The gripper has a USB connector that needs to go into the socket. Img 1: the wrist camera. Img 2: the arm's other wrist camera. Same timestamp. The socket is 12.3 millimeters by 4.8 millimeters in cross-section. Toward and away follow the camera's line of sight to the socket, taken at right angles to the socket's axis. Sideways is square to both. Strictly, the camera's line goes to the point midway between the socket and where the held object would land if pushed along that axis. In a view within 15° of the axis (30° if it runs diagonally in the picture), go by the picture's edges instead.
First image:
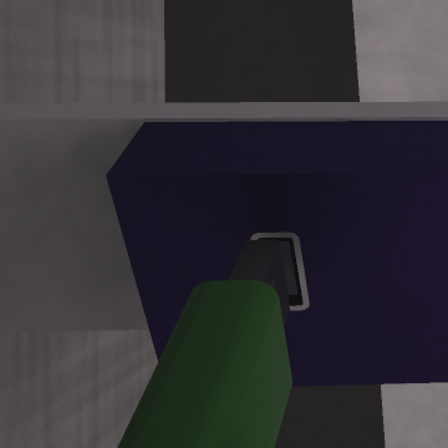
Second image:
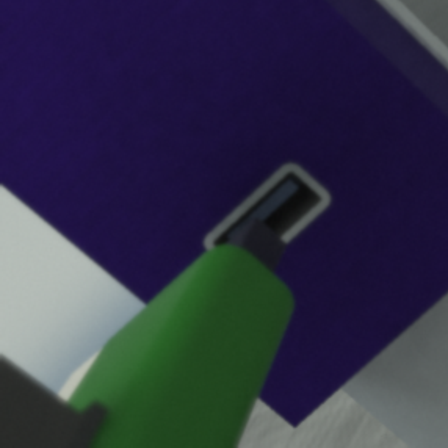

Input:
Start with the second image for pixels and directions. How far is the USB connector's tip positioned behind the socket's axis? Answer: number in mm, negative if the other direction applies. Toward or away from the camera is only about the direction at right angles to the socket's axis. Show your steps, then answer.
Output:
The second image: tip at (232, 265), socket at (267, 220)
The first image: tip at (267, 275), socket at (280, 272)
Let g be the gap along the axis, d the offset away from the second image's camera, and s the offset to the right in the second image
s ≈ -1.2 mm
In the second image it looks 5.4 mm out along the axis: 0.47 g + 0.88 d + 0.01 s = 5.4
In the first image it looks 0.8 mm out along the axis: 0.67 g - 0.55 d + 0.5 s = 0.8
Solving: g = 5.0 mm, d = 3.5 mm
Answer: 3.5
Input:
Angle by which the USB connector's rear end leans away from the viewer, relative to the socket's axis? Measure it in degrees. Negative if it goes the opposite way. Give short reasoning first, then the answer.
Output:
If it were straight, the USB connector would be seen about 30° from end-on
It's seen about 31° from end-on
Its rear end leans 31 - 30 = 1° away from the viewer, so its tip points toward the viewer
Answer: 1
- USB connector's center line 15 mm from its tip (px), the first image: (237, 355)
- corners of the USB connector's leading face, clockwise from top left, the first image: (243, 239), (279, 238), (290, 309), (256, 310)
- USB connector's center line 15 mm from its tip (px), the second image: (189, 345)
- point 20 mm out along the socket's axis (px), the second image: (221, 317)
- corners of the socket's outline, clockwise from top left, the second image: (210, 242), (291, 169), (323, 198), (243, 271)
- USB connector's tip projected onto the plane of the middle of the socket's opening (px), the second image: (243, 243)
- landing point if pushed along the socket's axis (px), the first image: (276, 251)
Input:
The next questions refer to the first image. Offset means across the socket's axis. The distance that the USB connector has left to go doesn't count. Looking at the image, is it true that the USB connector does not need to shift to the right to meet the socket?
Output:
No
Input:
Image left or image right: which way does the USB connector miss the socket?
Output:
Image left
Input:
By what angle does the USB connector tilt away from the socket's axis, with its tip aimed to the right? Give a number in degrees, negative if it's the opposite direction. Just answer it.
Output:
0
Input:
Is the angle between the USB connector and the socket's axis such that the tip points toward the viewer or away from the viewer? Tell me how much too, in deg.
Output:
2° away
